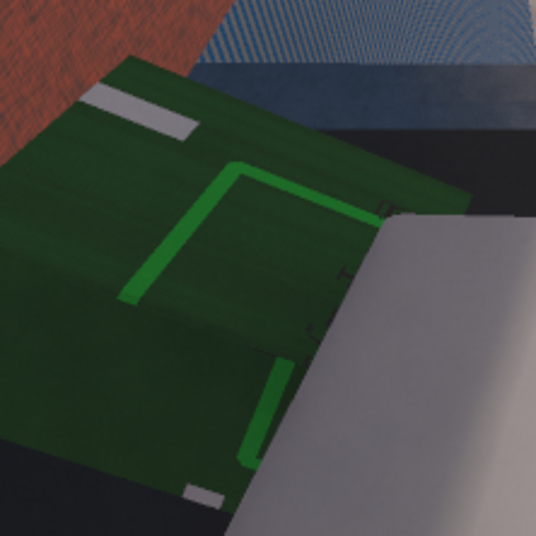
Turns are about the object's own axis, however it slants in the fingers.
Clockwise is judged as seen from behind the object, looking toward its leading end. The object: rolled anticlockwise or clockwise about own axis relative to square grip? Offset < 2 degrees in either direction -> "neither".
Clockwise
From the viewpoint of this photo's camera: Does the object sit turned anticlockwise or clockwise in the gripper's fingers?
Clockwise
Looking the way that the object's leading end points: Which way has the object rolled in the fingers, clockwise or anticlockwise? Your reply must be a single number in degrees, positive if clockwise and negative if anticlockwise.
26
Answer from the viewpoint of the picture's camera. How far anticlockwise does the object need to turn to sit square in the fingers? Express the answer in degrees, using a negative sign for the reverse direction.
26
